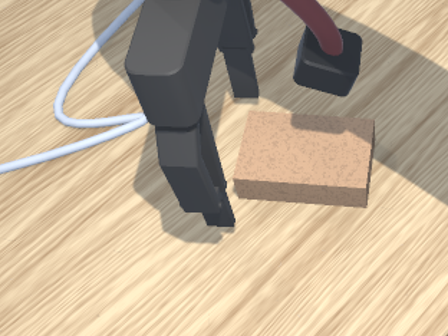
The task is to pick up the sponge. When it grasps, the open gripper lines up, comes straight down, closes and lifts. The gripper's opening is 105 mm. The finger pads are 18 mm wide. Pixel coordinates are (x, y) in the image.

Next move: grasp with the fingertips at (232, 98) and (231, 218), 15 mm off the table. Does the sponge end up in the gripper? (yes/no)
no
